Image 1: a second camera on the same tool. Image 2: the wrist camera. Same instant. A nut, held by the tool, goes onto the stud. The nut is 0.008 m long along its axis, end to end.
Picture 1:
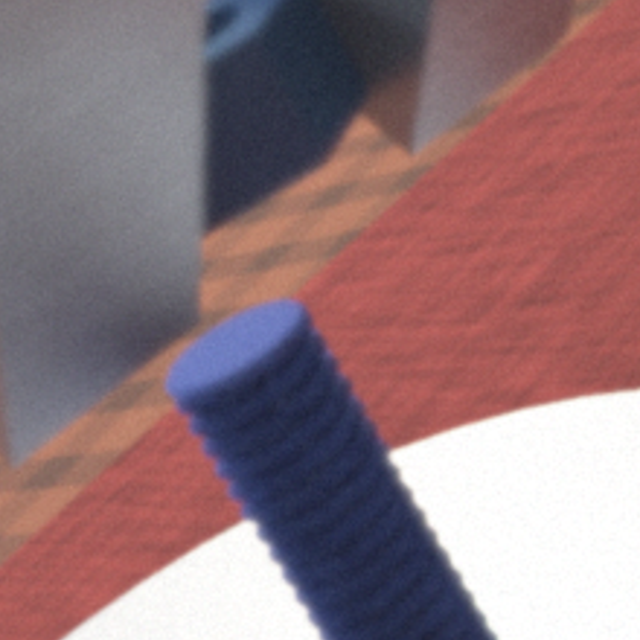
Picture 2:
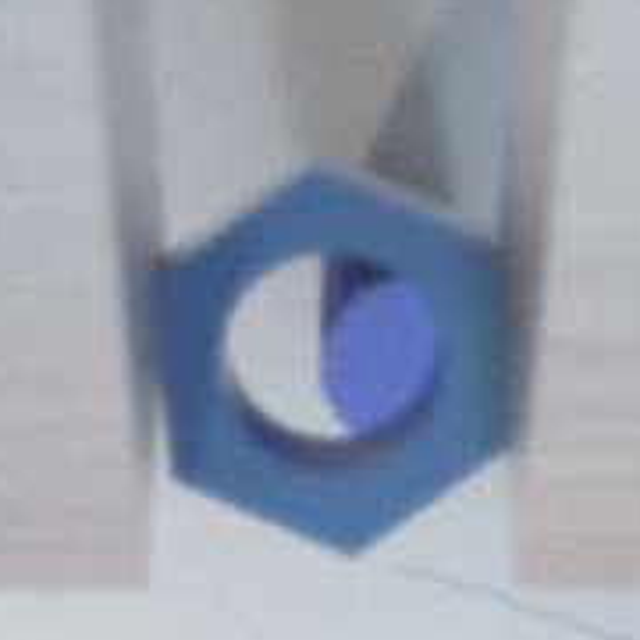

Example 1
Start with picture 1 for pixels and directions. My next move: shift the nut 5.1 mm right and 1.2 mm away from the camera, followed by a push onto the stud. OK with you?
Not yet. That move goes the wrong way. Shift the nut 5.1 mm left and 1.2 mm away from the camera. Then slide it straight on.
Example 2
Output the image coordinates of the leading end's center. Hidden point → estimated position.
(236, 176)
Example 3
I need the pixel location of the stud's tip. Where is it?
(233, 343)
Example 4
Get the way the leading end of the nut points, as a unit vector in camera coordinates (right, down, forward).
[0.49, 0.84, 0.23]
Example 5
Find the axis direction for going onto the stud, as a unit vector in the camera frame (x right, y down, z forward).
[0.49, 0.84, 0.23]
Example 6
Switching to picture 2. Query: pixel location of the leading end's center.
(332, 334)
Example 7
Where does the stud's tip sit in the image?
(412, 365)
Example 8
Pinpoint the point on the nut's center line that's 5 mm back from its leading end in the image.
(332, 351)
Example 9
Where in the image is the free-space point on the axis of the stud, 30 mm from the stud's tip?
(432, 492)
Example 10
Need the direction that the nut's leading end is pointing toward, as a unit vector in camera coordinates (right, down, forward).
[0.00, -0.20, 0.98]
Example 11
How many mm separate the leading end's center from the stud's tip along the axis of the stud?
9.0 mm
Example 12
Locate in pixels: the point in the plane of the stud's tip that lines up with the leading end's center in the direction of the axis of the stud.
(332, 305)
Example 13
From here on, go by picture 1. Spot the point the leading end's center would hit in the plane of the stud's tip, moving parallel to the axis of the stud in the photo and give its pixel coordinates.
(311, 305)
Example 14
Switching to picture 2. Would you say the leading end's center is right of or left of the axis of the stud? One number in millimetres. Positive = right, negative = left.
-4.2
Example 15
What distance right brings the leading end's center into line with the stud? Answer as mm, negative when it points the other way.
4.2
